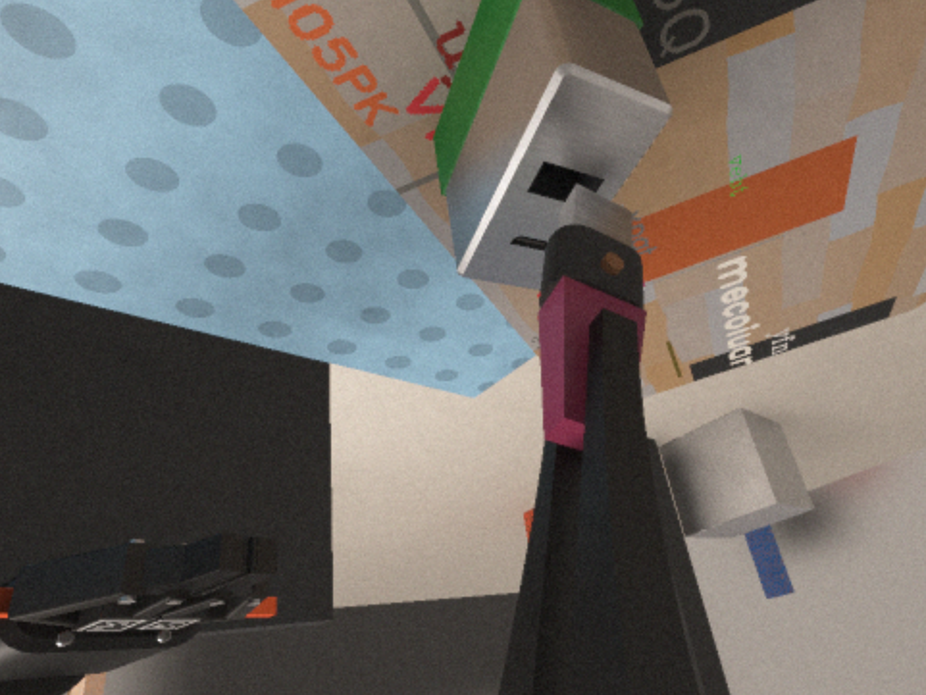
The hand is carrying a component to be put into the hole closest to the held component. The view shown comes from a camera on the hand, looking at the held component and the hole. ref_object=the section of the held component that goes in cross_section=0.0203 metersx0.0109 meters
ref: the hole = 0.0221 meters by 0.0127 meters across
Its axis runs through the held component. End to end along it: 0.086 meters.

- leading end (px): (596, 209)
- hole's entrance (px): (566, 185)
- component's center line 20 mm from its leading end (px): (594, 250)
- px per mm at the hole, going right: 3.1
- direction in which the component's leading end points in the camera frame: [0.03, -0.80, 0.59]
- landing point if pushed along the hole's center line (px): (590, 191)

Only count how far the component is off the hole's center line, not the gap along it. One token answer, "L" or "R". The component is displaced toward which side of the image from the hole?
R

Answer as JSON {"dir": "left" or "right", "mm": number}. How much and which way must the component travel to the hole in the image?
{"dir": "left", "mm": 7.2}

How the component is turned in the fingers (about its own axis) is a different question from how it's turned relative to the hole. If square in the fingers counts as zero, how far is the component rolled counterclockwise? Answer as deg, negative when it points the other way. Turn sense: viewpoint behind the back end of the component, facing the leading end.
0

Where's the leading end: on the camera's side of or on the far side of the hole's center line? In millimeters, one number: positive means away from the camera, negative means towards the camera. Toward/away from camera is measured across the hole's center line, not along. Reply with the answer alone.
5.8

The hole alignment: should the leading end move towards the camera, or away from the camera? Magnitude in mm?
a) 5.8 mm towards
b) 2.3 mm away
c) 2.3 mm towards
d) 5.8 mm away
a

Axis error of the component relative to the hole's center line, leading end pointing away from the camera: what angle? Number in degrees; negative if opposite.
13

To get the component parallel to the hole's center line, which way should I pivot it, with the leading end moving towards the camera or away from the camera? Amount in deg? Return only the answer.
13° towards

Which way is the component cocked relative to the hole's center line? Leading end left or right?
right
